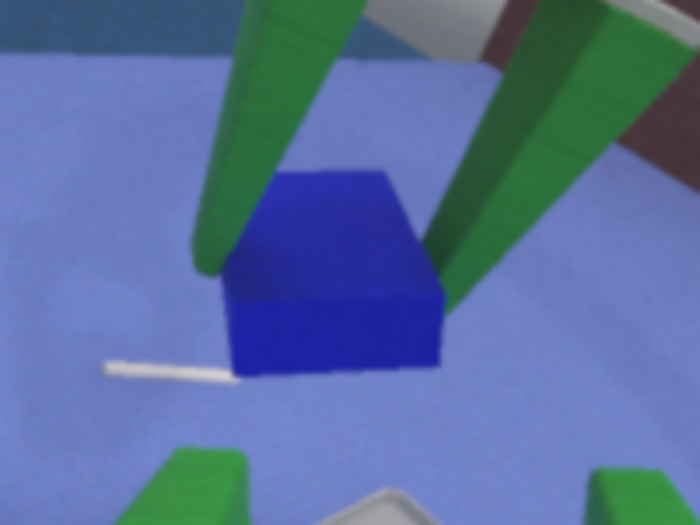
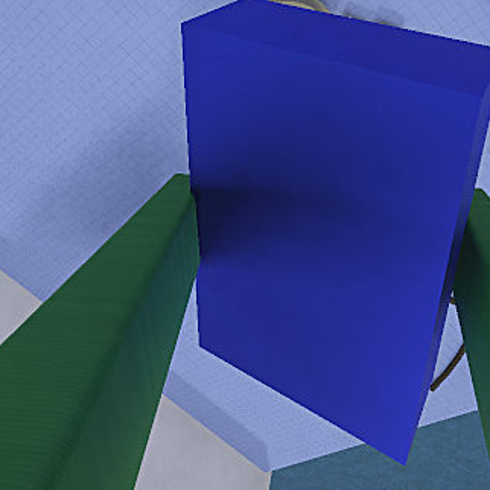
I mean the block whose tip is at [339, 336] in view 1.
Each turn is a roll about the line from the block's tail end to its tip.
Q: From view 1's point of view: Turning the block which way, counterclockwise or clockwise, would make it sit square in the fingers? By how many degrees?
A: clockwise, 25 degrees
